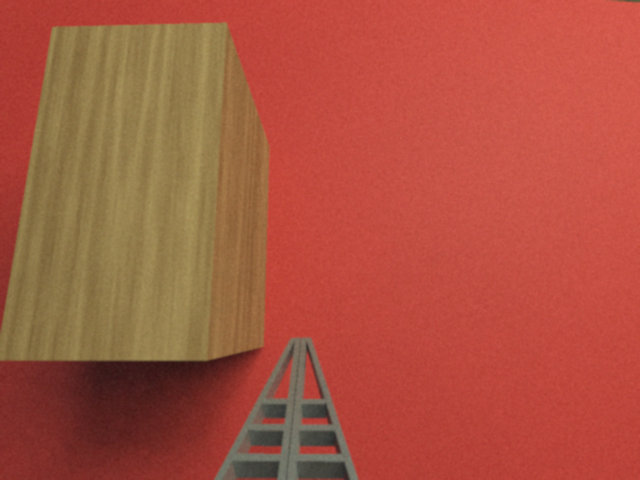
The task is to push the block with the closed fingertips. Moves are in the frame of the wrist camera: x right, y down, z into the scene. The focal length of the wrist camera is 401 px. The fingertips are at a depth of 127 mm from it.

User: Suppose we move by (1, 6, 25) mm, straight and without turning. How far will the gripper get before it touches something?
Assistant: All the way

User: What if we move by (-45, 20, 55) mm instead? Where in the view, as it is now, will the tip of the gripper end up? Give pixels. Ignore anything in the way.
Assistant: (207, 354)

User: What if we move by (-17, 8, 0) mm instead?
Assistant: (249, 367)

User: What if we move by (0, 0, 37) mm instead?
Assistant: (305, 319)

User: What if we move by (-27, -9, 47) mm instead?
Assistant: (244, 295)

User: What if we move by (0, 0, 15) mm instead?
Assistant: (303, 332)

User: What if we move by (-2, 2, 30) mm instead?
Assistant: (299, 327)

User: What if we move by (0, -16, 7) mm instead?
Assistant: (302, 289)

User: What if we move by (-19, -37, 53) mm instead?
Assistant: (265, 230)
